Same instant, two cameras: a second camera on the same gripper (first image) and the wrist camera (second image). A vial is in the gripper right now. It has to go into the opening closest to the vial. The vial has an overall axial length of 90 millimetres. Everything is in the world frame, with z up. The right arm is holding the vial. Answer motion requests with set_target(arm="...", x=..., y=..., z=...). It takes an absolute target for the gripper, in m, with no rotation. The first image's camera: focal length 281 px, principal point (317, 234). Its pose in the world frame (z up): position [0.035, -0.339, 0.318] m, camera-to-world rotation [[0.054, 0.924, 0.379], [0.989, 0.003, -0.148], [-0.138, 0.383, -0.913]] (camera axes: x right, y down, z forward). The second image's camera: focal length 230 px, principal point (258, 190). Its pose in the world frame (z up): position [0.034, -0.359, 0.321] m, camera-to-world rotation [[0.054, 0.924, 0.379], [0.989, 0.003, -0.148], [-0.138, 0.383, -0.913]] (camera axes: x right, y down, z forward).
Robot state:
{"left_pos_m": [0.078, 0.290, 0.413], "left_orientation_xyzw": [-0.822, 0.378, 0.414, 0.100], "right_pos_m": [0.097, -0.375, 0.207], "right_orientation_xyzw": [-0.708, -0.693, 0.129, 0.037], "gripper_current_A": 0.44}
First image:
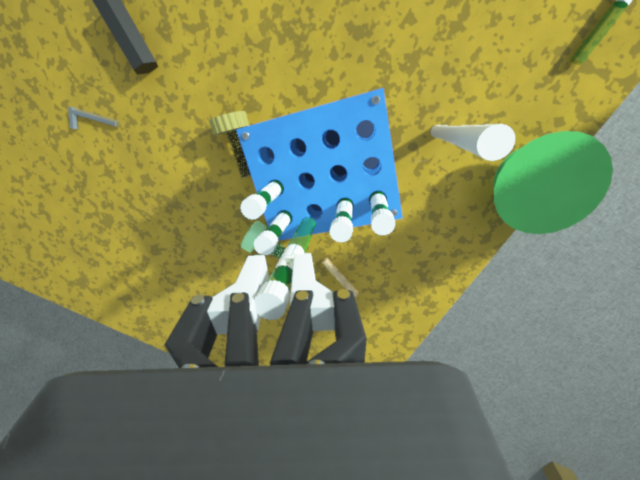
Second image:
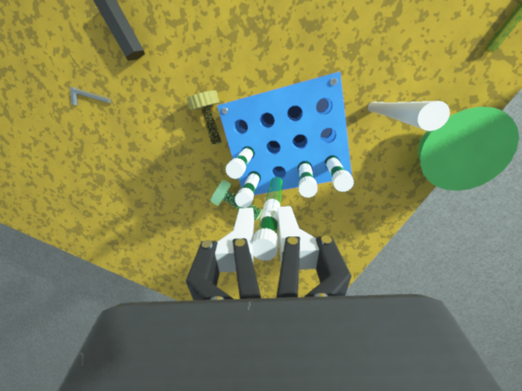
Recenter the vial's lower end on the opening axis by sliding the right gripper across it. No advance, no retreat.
set_target(arm="right", x=0.096, y=-0.374, z=0.207)
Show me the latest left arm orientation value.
[-0.822, 0.378, 0.414, 0.100]
